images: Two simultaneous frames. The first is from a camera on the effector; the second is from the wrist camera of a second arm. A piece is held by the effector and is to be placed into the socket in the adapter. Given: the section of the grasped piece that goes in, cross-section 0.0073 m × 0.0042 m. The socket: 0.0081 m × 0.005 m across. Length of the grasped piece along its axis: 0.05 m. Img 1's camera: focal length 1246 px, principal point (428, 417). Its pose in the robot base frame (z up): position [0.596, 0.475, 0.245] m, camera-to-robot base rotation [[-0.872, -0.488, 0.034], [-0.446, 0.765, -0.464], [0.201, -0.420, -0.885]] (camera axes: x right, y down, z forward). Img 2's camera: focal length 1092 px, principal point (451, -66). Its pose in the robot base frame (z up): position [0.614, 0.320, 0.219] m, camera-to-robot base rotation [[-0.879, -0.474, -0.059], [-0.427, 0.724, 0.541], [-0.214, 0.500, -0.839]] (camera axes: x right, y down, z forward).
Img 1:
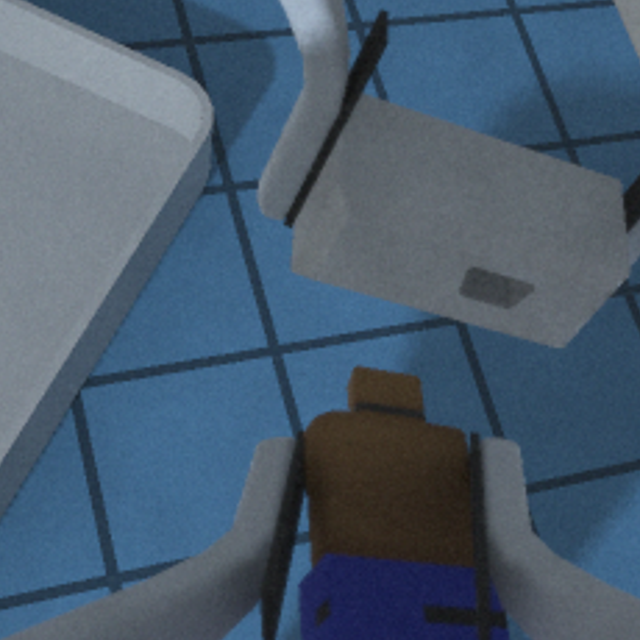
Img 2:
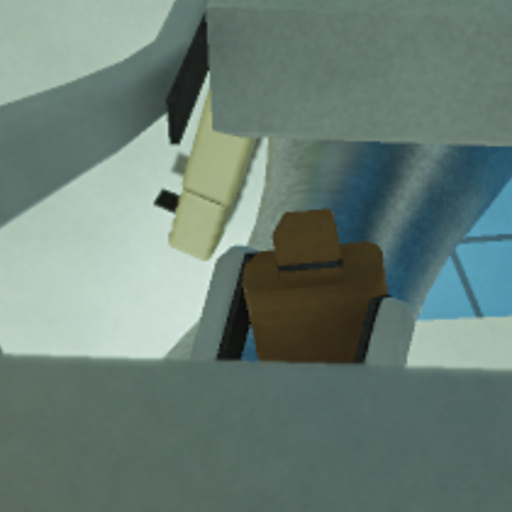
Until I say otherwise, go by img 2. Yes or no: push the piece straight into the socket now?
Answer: No. Swing the piece's tail end 7 degrees to the left, pivoting on its tip. Move the piece 12 mm to the right and 2 mm nearer to the camera. Then guide it straight in.
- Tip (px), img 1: (379, 381)
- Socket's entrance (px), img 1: (494, 289)
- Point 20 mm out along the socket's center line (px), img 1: (498, 445)
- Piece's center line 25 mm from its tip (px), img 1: (404, 617)
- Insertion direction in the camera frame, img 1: [0.01, -0.84, 0.55]
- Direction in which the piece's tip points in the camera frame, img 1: [-0.11, -0.86, 0.50]
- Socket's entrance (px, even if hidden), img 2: (419, 120)
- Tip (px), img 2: (305, 221)
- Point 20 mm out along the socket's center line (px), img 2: (413, 269)
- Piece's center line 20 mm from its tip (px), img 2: (328, 355)
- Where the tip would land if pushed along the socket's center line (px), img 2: (303, 108)
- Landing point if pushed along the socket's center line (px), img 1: (383, 266)
